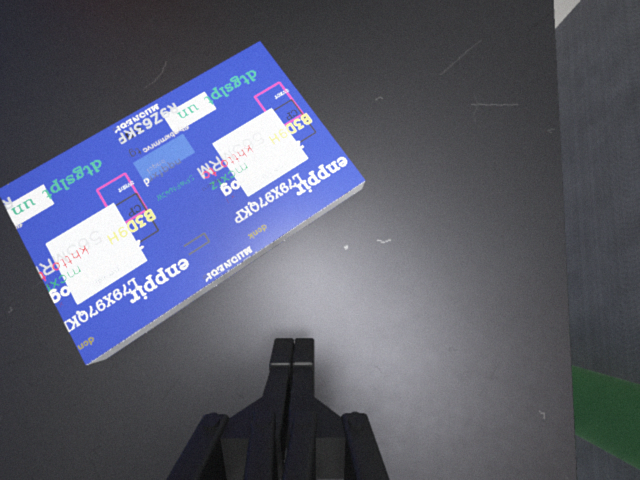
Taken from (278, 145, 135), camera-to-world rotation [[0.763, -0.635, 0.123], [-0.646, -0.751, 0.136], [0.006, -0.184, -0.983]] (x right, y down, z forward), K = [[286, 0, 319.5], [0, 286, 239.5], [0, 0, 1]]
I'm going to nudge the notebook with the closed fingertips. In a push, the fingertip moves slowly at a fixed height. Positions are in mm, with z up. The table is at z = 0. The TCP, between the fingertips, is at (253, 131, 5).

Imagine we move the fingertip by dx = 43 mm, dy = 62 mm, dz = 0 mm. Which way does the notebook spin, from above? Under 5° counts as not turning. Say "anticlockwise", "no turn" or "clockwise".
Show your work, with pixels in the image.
The push goes from (295, 357) to (282, 190).
In the image, it goes mostly up.
The center of mass is at (188, 189).
The push's line passes right of the center of mass.
Pushing up, right of the center of mass, turns it counterclockwise.
Answer: anticlockwise

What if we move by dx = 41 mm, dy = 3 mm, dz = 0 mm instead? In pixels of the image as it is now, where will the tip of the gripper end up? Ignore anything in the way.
(362, 288)
